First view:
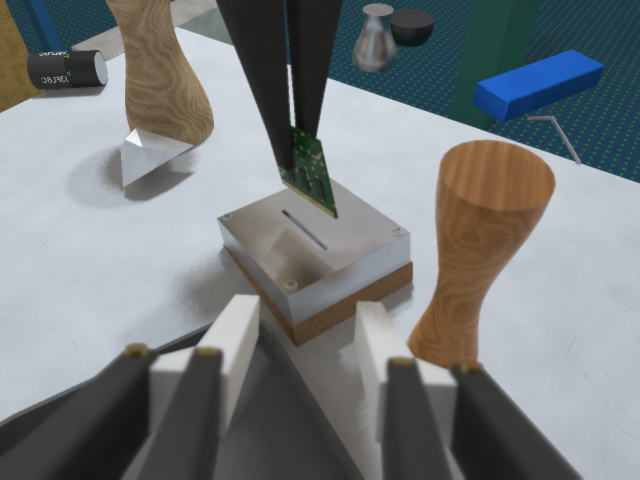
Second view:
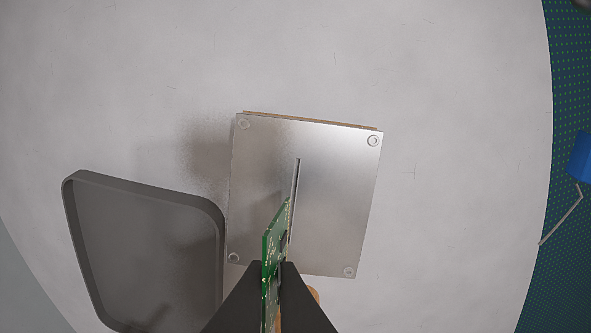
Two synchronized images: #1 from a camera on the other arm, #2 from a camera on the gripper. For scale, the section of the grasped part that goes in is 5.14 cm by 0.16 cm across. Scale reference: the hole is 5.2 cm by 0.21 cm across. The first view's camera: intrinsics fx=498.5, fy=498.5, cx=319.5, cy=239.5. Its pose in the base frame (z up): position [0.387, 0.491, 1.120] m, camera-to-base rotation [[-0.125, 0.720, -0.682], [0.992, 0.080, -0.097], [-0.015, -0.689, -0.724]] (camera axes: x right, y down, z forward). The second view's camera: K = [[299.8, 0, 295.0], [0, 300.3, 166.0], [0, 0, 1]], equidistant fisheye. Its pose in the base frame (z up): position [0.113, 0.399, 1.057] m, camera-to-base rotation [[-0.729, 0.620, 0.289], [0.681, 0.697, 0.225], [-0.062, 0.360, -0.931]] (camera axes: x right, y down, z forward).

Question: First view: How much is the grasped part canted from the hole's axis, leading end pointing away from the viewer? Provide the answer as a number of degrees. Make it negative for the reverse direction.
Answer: 3

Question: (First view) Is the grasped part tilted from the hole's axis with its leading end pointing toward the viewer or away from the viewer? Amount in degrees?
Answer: away, 3°

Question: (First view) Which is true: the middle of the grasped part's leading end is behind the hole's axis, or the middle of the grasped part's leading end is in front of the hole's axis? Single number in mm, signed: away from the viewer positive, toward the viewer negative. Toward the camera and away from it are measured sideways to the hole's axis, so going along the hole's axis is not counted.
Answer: -12.1

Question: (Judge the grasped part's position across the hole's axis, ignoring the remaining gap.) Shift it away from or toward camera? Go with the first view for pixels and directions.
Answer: Away

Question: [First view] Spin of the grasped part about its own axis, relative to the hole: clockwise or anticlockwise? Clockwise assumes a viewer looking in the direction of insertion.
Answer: anticlockwise

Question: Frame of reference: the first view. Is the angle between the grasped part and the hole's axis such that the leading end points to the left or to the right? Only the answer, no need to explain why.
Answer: right
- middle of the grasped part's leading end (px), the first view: [308, 200]
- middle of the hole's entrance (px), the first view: [303, 227]
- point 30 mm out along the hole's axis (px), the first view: [296, 185]
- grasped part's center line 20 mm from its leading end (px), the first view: [300, 170]
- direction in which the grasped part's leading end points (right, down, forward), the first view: [0.20, 0.73, 0.65]
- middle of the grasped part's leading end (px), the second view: [286, 245]
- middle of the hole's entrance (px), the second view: [292, 203]
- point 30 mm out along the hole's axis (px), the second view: [289, 223]
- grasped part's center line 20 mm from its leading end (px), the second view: [278, 264]
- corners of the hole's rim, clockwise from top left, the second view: [296, 159], [300, 159], [289, 244], [285, 243]
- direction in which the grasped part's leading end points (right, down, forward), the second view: [0.15, -0.18, 0.97]
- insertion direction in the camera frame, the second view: [0.04, -0.19, 0.98]
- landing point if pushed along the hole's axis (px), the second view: [289, 225]
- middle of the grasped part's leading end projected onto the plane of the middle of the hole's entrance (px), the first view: [314, 238]
